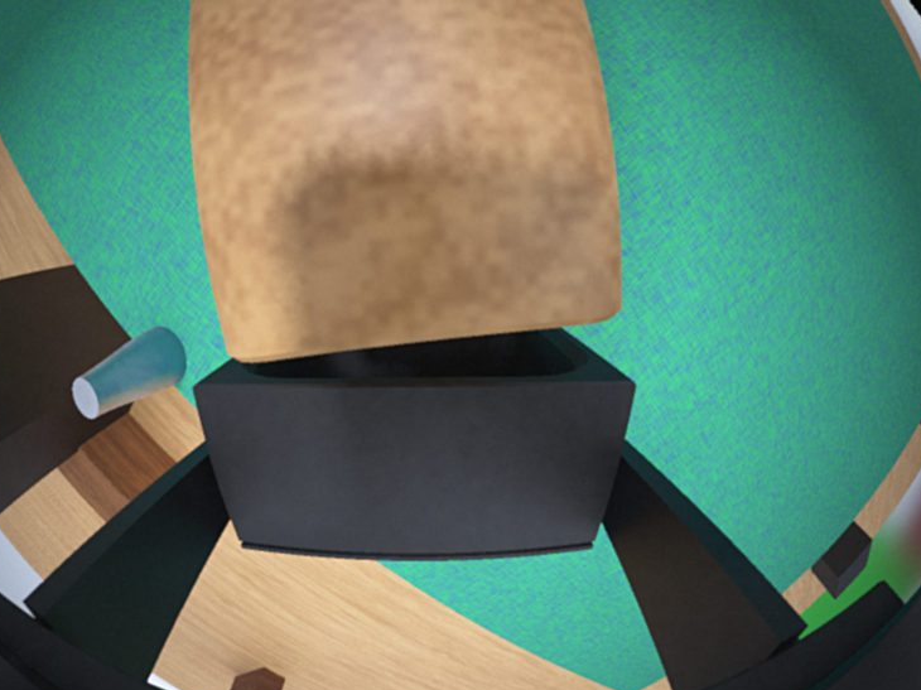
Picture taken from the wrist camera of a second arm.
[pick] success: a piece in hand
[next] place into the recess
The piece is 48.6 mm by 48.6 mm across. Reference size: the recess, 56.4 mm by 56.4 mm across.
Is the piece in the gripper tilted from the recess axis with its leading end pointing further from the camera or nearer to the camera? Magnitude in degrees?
Further, 1°

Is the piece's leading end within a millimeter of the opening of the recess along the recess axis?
No

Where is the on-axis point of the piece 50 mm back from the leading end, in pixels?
(386, 15)

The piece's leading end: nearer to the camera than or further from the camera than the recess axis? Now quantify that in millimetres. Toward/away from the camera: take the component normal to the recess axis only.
Nearer, 18 mm

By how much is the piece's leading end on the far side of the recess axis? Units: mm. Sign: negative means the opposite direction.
-18

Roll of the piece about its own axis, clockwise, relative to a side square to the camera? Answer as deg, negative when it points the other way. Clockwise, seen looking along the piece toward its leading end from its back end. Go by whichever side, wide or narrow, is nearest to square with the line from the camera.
2

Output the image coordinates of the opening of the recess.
(415, 327)

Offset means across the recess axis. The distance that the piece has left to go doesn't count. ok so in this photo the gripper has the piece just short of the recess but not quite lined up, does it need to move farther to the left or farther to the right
farther to the left

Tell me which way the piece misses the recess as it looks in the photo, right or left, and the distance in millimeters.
Right, 1 millimeter

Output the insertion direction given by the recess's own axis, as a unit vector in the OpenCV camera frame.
[0.01, 0.93, 0.35]

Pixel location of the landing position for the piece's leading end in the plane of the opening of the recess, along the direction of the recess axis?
(423, 352)

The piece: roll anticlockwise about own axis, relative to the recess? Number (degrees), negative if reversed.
0

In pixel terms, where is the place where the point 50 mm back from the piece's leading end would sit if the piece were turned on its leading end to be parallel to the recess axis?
(420, 14)

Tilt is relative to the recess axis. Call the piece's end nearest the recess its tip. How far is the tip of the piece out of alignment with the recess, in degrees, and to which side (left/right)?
6 degrees, right

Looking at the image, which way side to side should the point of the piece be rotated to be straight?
Left

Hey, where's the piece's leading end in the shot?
(422, 300)
